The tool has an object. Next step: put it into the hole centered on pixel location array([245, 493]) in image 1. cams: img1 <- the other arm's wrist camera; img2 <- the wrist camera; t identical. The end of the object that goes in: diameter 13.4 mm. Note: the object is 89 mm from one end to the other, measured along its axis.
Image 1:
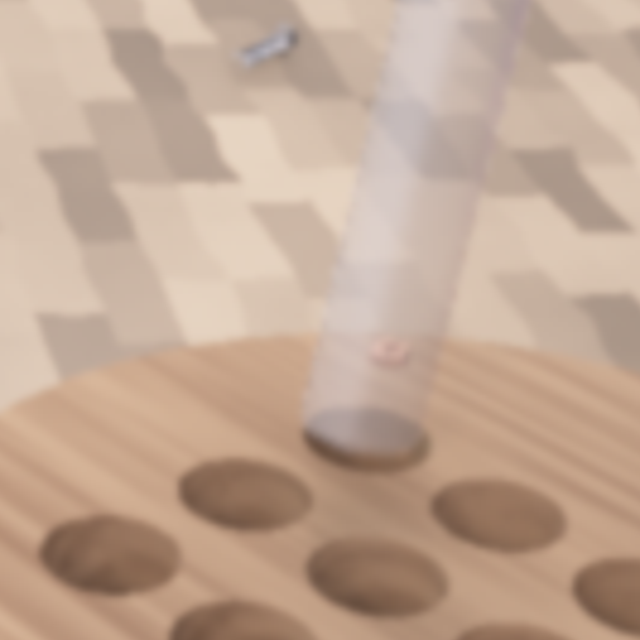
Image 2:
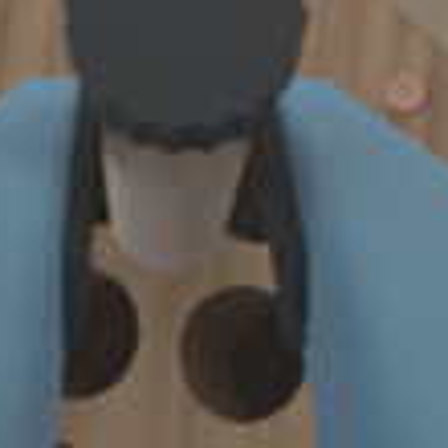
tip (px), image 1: (358, 434)
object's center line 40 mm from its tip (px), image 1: (442, 88)
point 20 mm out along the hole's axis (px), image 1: (262, 337)
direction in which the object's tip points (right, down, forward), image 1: [-0.19, 0.92, 0.35]
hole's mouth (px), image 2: (100, 162)
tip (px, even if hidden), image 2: (168, 214)
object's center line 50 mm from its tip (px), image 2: (175, 124)
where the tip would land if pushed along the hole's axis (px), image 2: (179, 222)
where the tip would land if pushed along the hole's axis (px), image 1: (351, 486)
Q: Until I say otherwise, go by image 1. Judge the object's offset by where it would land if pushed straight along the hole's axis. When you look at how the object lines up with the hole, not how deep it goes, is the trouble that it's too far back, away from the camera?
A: Yes
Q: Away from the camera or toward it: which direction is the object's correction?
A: Toward the camera.
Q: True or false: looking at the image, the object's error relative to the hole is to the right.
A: True
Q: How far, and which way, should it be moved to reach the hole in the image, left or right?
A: 11.7 mm left
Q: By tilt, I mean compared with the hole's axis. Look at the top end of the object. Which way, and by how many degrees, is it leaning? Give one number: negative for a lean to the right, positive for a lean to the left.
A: -6°
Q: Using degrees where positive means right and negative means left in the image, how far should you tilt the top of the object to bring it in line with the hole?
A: -6°
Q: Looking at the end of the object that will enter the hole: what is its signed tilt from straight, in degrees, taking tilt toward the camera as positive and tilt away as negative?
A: 10°
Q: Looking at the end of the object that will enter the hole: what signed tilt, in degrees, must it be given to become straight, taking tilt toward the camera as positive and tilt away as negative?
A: -10°
